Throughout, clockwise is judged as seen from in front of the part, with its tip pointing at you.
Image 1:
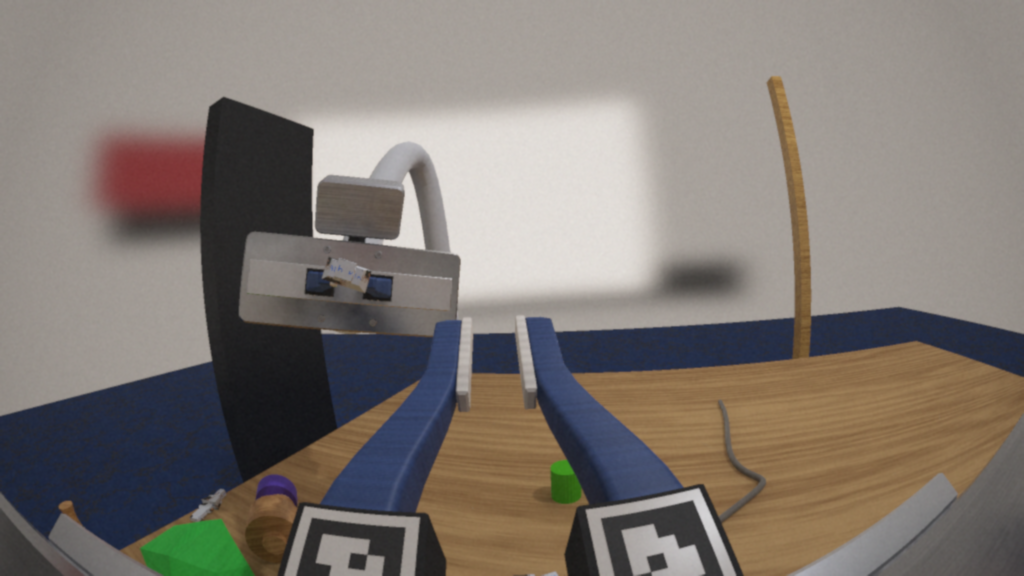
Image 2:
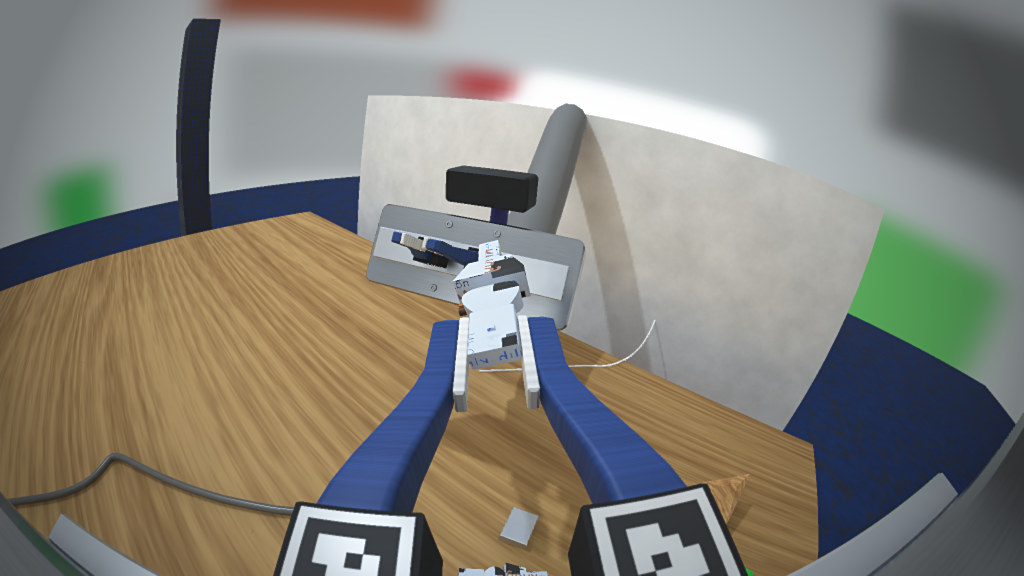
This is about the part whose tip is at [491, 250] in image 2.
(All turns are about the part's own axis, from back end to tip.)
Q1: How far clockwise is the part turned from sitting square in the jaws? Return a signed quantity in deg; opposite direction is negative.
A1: 12.3
